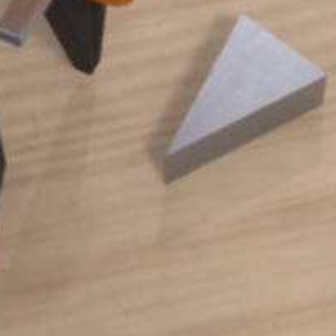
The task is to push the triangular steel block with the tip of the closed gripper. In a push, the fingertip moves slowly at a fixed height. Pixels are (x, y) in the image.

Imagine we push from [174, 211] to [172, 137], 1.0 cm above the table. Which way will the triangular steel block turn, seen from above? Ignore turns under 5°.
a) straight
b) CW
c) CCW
b

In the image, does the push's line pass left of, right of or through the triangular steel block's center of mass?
Left of it

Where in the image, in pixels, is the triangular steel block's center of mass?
[244, 95]
